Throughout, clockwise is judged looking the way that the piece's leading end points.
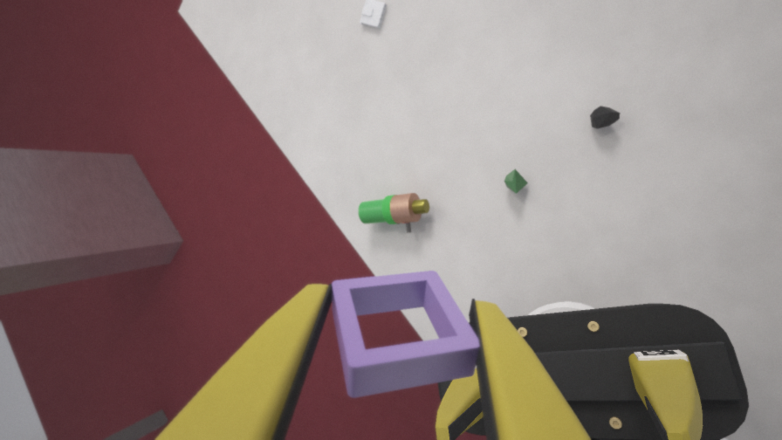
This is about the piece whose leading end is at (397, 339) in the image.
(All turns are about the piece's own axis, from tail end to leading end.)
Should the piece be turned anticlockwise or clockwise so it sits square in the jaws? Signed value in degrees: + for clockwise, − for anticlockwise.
19
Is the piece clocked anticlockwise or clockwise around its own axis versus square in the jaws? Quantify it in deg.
Anticlockwise, 19 degrees
